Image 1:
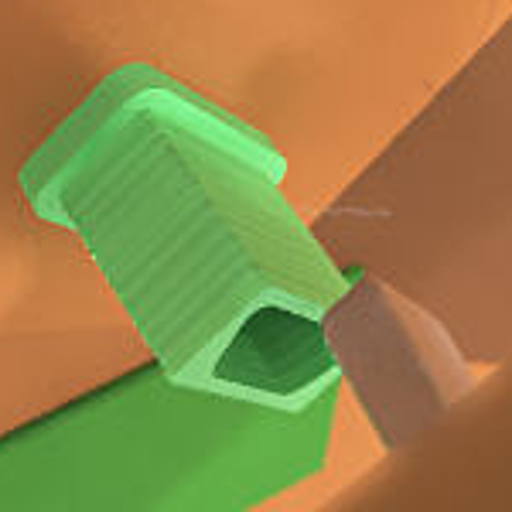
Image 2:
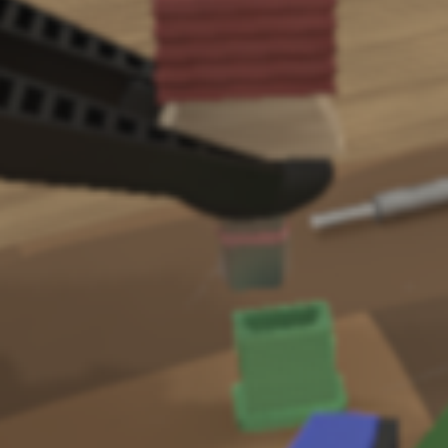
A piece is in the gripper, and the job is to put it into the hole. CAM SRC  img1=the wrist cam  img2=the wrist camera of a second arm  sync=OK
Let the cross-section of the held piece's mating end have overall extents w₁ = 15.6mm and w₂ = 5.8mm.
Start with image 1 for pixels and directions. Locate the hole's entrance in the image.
[284, 355]

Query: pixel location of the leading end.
[373, 314]

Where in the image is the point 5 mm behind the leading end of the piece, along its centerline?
[405, 370]

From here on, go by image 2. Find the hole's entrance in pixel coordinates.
[282, 319]

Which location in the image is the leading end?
[255, 282]

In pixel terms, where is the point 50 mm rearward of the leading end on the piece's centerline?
[246, 75]

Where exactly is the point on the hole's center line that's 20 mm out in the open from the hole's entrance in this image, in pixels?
[275, 236]

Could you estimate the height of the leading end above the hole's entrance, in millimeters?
4.5 mm

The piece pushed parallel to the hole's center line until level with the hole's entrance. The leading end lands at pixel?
[257, 300]

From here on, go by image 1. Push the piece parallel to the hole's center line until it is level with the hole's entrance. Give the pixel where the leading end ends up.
[340, 269]

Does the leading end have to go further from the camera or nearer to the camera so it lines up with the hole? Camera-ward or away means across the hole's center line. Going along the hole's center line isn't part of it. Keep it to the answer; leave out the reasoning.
Further

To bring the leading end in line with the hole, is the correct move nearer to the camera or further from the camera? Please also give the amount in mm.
Further, 6.6 mm

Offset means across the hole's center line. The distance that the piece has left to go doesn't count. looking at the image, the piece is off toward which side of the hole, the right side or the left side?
the right side

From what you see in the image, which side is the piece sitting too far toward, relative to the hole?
The right

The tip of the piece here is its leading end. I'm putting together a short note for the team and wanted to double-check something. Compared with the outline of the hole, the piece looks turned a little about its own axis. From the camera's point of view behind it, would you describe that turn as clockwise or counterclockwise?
Clockwise

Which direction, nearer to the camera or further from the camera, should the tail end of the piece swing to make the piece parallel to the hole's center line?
Nearer

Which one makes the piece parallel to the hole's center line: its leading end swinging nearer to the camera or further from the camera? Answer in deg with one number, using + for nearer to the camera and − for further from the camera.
-3.4

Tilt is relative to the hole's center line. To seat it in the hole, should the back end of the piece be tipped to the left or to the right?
right

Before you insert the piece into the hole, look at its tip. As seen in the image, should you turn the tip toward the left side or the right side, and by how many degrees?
The left side, 5.5 degrees
